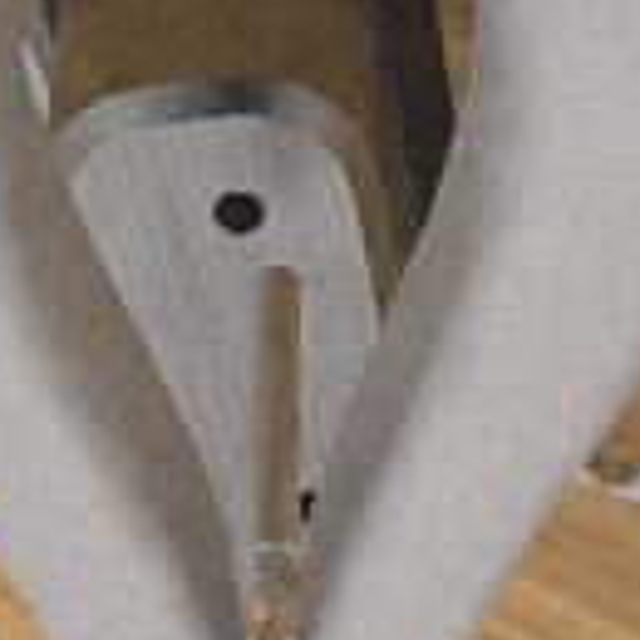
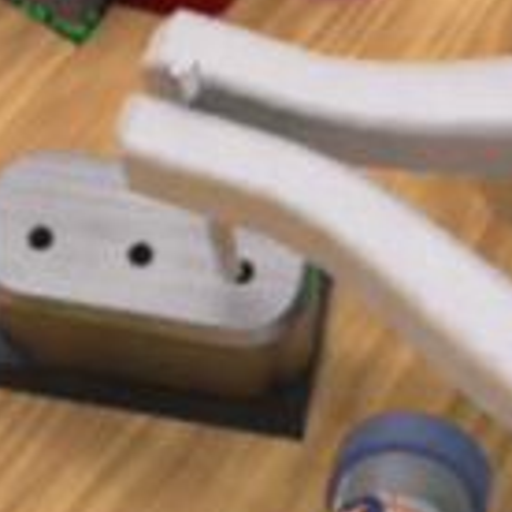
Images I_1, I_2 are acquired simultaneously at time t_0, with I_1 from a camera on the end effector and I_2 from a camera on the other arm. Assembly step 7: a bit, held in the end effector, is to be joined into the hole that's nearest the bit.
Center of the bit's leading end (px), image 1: [276, 280]
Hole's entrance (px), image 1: [239, 213]
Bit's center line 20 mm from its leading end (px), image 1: [275, 494]
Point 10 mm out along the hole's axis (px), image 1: [235, 308]
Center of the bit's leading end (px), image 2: [229, 270]
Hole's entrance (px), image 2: [241, 271]
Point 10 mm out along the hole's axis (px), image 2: [238, 242]
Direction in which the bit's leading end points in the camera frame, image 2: [0.08, 0.28, 0.96]
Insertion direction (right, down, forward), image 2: [0.04, 0.28, 0.96]
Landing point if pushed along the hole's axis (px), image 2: [231, 288]
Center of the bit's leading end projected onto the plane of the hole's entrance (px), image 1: [278, 219]
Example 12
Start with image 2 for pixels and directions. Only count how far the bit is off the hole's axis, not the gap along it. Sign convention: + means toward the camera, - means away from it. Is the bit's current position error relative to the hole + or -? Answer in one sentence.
The error is +.
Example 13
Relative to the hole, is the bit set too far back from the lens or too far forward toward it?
Too far forward toward the lens, 2.2 mm.
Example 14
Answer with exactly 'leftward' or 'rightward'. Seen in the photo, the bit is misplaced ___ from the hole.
leftward
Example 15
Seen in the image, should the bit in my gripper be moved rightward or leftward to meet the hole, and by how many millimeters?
Rightward, 1.5 mm
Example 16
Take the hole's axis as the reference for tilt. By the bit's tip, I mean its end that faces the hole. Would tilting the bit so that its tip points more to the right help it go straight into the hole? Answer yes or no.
no
